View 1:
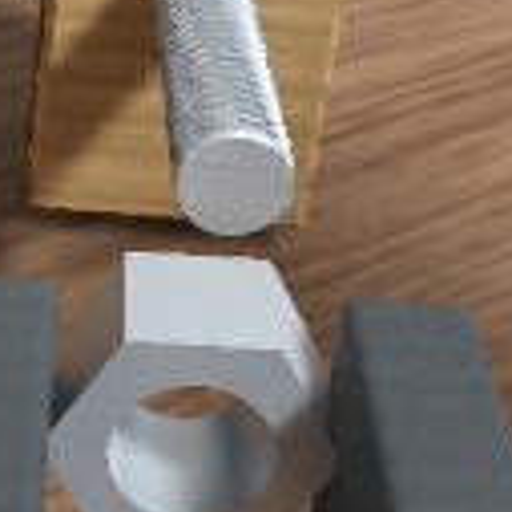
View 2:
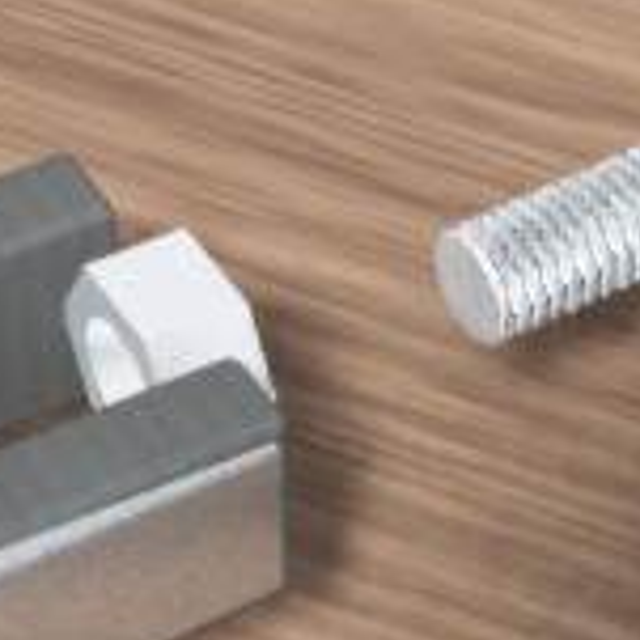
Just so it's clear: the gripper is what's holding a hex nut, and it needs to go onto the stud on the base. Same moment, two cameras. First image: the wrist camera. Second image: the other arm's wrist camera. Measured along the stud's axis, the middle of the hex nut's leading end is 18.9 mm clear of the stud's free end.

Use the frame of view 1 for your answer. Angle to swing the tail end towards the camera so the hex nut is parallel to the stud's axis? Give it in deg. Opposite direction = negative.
-1.1
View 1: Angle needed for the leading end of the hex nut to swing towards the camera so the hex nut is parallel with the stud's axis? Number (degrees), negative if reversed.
1.1
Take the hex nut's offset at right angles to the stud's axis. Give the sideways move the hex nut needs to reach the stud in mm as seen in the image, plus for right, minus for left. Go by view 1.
+5.0 mm
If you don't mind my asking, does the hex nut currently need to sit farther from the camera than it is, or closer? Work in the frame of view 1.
farther
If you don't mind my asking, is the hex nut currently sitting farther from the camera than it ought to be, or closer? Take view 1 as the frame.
closer
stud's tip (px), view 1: (234, 186)
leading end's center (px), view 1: (186, 355)
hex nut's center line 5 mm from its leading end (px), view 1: (189, 411)
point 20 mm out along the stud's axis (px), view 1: (264, 372)
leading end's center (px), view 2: (220, 341)
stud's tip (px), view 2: (467, 288)
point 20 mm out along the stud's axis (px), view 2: (243, 388)
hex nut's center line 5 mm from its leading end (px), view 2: (161, 365)
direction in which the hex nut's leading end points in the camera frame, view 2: [0.82, -0.36, 0.45]
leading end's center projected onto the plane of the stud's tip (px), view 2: (431, 249)
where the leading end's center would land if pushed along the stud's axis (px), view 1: (170, 182)
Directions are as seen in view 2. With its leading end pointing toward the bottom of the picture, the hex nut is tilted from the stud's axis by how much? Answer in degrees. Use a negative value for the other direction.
1.8
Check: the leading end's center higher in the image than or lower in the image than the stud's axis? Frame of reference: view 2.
higher
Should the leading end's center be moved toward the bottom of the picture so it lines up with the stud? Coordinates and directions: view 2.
yes
